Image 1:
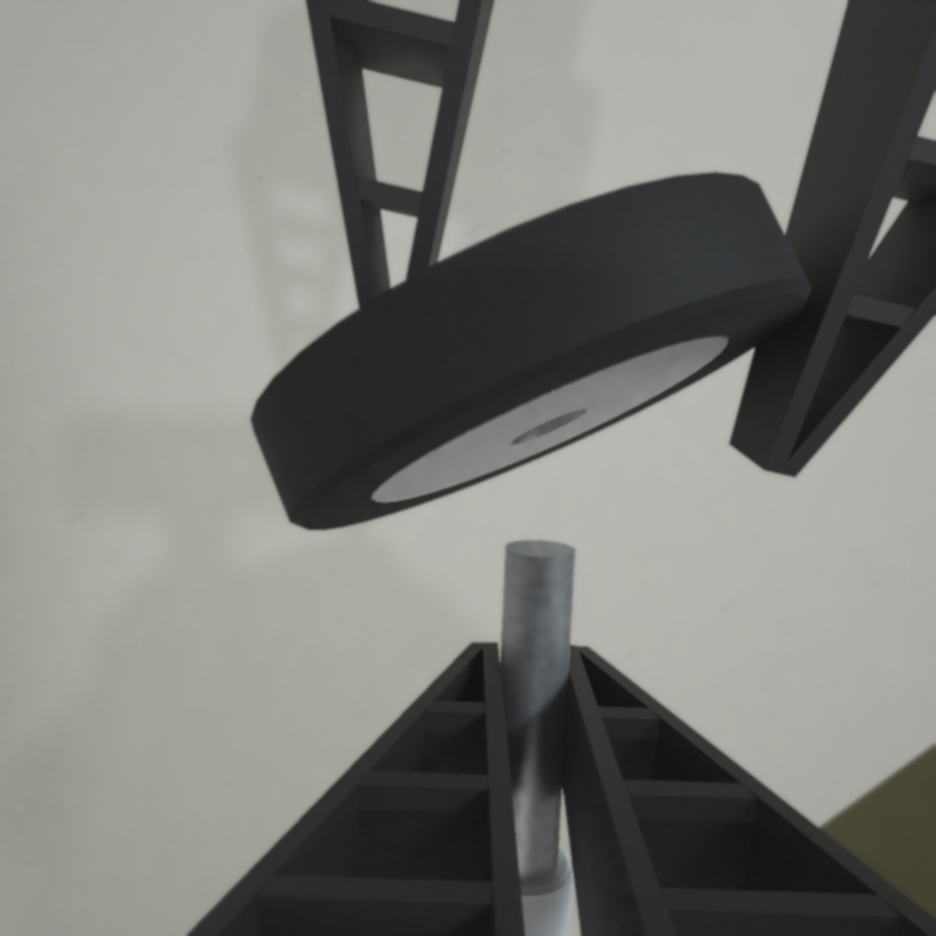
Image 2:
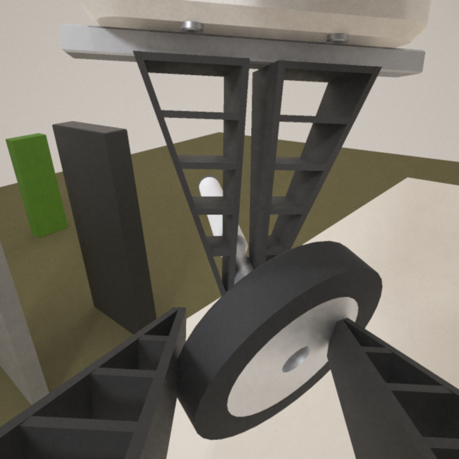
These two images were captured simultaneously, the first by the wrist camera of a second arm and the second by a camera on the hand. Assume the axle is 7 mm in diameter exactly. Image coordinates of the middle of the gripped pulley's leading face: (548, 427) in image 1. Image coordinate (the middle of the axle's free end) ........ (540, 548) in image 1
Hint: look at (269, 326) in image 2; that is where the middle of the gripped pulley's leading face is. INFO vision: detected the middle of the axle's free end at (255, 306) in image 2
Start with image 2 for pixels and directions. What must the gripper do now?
Swing the gripped pulley's tail end 17° to the left and 24° nearer to the camera, pivoting on its leading end. Move the gripped pulley 0.13 cm to the left and 0.28 cm further from the camera. Then guide it straight on.
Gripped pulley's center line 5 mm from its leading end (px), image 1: (527, 379)
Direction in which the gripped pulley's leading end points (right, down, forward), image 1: [0.39, 0.91, -0.12]
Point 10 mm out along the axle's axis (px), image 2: (265, 330)
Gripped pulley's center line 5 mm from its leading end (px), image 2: (283, 343)
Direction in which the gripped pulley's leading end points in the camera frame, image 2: [-0.55, -0.58, 0.61]
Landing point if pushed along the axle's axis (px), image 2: (257, 296)
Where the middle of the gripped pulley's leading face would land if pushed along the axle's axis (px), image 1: (542, 555)
